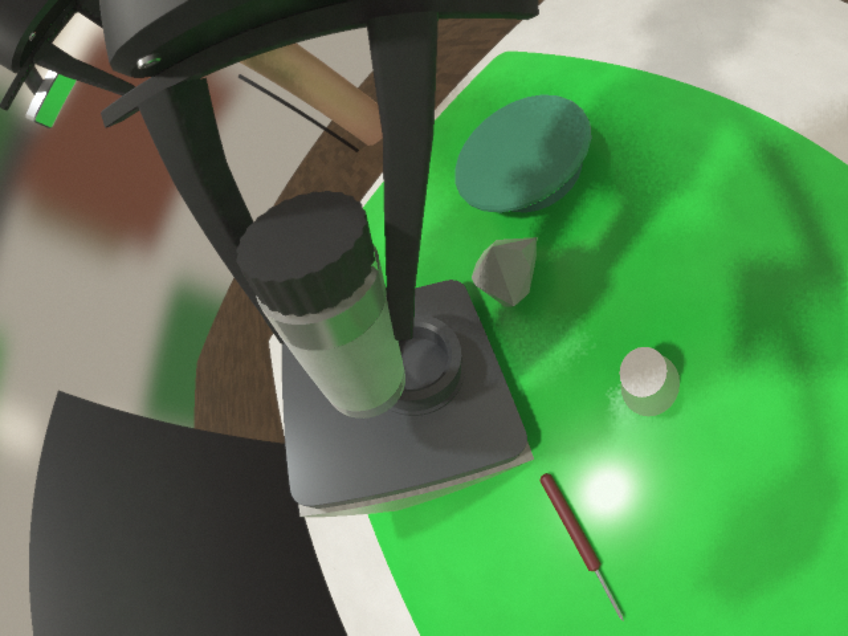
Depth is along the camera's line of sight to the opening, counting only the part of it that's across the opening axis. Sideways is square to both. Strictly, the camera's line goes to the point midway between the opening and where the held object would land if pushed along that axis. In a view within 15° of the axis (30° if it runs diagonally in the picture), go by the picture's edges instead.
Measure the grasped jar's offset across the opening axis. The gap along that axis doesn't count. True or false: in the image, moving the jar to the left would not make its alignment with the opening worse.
False
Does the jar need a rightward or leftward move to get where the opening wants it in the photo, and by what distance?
Rightward, 25 mm
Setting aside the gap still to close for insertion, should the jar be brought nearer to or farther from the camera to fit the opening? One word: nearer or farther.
farther
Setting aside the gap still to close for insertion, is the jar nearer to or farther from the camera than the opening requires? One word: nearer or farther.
nearer
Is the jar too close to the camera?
Yes.
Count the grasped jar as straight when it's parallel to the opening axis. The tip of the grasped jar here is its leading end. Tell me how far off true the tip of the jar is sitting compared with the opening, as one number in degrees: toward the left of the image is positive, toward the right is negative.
1.9°
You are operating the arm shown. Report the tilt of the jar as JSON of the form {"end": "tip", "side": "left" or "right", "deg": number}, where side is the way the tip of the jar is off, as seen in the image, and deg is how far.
{"end": "tip", "side": "left", "deg": 1.9}
